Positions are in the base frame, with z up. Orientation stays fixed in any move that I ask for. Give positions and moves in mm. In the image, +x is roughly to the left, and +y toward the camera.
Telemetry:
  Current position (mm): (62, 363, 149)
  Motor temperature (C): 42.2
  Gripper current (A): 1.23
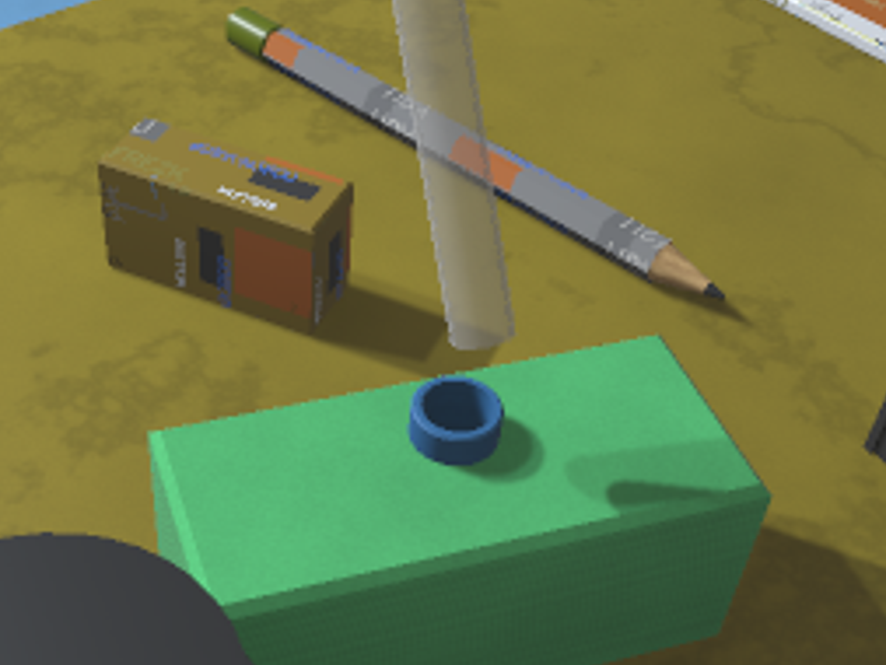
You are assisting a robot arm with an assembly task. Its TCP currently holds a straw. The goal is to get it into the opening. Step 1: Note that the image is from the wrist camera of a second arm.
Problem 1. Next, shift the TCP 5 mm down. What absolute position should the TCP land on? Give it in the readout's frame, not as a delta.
(62, 363, 144)
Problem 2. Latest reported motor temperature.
42.2 C
